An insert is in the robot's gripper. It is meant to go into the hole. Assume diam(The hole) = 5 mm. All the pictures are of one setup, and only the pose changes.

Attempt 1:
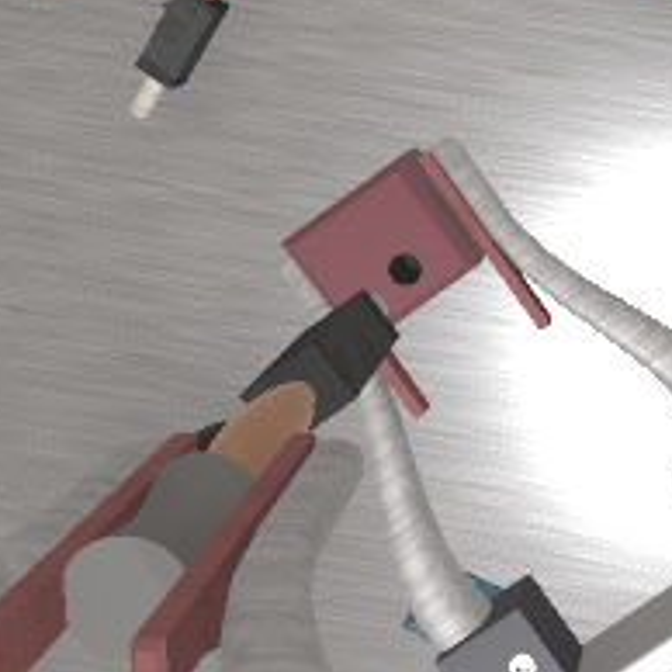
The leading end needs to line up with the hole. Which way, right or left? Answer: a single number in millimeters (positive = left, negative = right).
0.0
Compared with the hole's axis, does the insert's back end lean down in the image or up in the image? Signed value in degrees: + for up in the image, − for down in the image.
0
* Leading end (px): (371, 310)
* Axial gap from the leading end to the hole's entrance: 24.5 mm

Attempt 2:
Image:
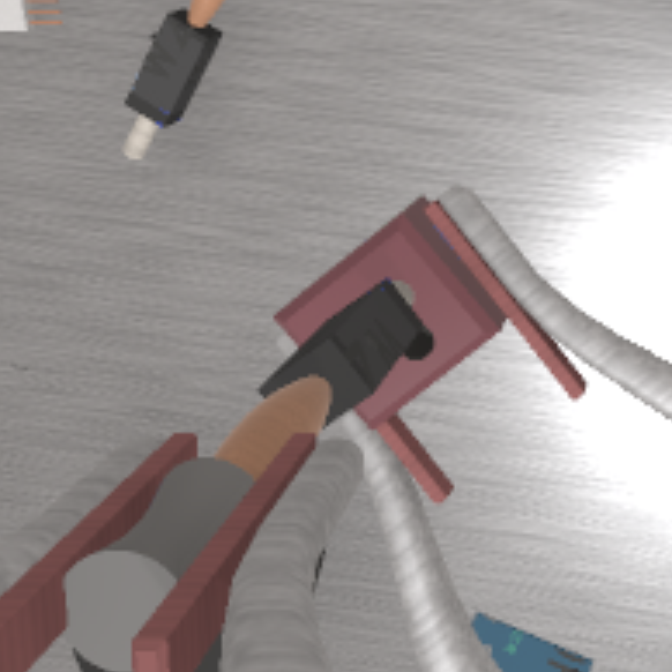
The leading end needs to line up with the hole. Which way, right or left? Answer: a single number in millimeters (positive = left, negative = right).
-2.2
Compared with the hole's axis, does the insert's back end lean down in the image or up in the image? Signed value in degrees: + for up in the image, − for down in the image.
-1
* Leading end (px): (397, 296)
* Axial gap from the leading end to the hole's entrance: 0.2 mm

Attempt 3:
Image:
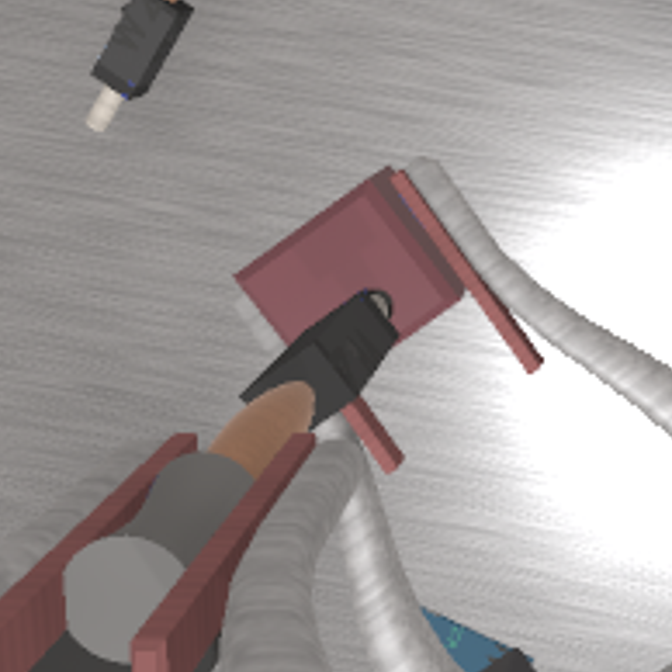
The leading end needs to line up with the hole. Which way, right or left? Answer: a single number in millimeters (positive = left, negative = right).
-0.1
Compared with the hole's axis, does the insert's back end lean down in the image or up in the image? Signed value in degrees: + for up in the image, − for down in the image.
0
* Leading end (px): (371, 310)
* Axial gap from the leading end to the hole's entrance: 1.7 mm

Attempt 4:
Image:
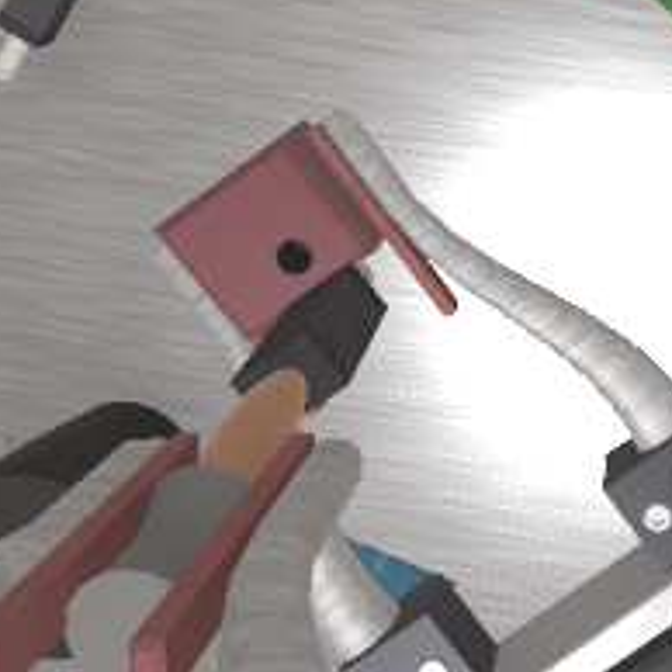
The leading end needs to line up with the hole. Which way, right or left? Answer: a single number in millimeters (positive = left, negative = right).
10.4
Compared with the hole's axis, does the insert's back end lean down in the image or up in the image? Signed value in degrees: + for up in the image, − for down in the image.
-2
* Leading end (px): (357, 276)
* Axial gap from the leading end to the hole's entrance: 9.9 mm

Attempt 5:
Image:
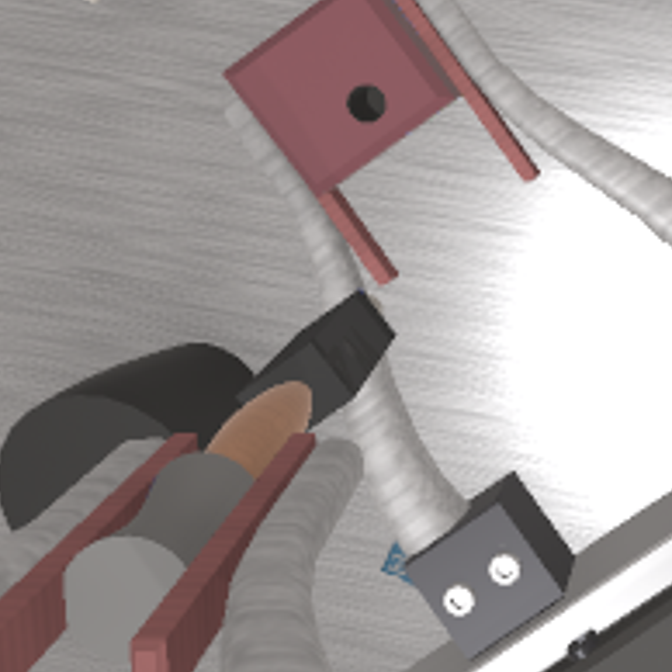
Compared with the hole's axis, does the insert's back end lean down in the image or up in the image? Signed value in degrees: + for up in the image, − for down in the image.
0
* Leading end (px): (366, 310)
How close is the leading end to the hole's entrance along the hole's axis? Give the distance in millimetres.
Can't tell exactly when looking along the axis: roughly 0 to 9 mm. A look from the side would help.

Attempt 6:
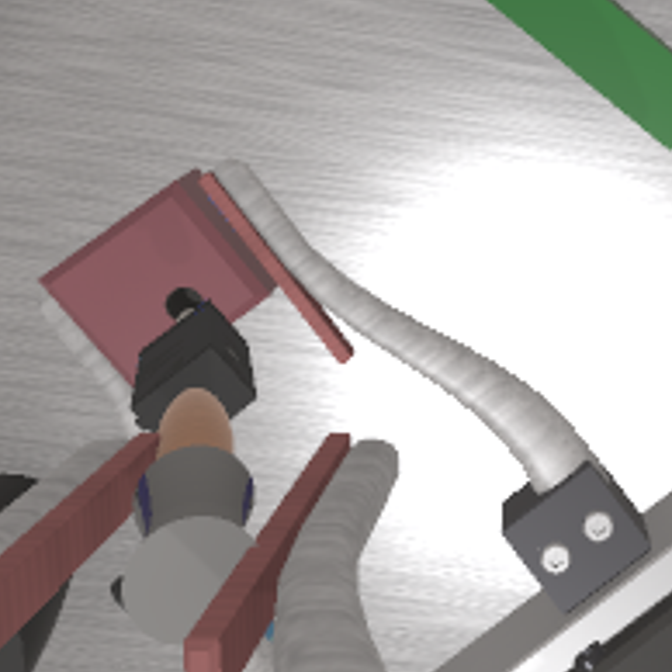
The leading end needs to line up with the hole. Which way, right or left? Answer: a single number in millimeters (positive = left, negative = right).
3.7
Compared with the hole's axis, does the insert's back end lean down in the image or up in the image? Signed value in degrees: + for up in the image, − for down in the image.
1
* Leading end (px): (194, 324)
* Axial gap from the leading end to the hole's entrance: 11.1 mm

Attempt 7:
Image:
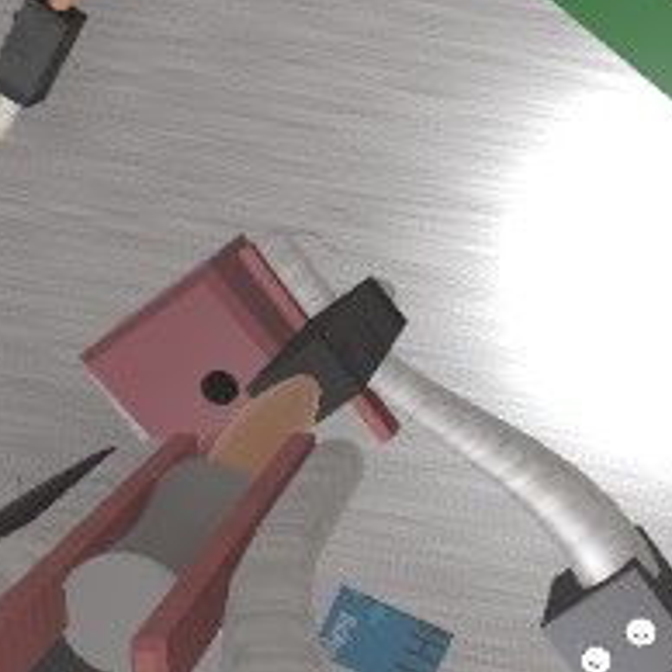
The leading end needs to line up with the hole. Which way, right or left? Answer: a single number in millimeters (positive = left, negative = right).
23.2
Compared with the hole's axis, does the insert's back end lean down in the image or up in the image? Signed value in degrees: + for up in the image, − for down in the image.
3
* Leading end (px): (379, 293)
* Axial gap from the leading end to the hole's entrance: 0.3 mm

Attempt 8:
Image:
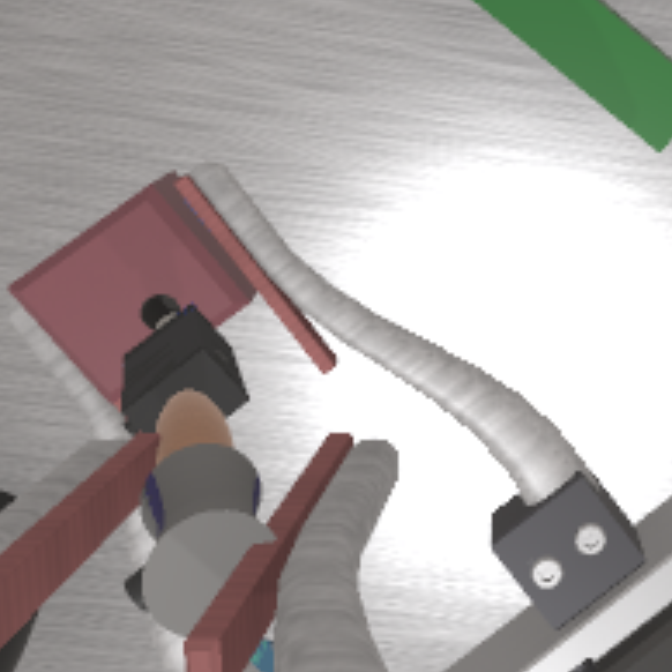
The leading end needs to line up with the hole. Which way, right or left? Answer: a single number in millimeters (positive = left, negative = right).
3.0
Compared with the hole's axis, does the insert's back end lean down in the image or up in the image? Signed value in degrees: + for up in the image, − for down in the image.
1
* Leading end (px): (174, 330)
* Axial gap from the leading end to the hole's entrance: 5.8 mm
